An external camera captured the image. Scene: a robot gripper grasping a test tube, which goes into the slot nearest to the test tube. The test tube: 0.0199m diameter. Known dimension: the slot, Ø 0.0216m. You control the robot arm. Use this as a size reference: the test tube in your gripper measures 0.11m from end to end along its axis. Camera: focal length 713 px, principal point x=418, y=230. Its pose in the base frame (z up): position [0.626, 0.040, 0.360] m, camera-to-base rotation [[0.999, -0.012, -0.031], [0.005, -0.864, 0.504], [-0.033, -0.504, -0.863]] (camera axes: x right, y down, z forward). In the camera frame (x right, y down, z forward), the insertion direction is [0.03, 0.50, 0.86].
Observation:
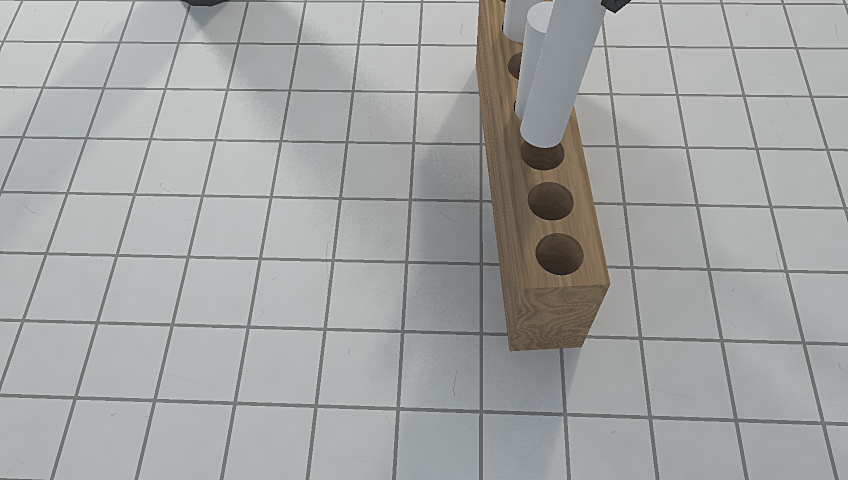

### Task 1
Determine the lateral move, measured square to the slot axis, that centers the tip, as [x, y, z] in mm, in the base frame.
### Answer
[3.2, 3.3, 0.0]
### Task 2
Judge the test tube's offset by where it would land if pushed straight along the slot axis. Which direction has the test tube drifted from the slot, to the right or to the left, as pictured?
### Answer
It has drifted to the left.
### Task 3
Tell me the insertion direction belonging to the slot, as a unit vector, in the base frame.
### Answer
[0.00, 0.00, -1.00]
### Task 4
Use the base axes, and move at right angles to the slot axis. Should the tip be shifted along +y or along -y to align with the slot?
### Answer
+y
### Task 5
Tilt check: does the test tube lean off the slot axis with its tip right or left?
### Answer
Left
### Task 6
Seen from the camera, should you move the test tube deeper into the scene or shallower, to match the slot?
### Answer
Deeper
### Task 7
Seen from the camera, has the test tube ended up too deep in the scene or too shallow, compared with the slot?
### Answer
Too shallow
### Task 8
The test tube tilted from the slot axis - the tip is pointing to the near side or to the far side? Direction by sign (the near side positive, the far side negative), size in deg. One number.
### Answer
7
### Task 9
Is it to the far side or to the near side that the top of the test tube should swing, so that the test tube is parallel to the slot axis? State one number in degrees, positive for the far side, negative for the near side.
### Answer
-7
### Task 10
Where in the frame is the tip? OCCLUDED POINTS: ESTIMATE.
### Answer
x=541, y=133
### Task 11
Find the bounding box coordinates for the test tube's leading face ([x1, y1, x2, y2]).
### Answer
[521, 119, 560, 147]
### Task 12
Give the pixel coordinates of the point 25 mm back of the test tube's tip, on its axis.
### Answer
x=553, y=93
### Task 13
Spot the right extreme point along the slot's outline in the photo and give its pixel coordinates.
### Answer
x=564, y=156
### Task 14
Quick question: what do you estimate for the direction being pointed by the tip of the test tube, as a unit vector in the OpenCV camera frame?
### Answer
[-0.07, 0.58, 0.81]
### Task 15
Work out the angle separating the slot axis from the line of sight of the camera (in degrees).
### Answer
37°
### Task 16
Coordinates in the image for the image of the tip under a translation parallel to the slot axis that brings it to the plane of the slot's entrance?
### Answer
x=536, y=157
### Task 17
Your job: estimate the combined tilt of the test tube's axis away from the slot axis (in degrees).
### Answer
8°
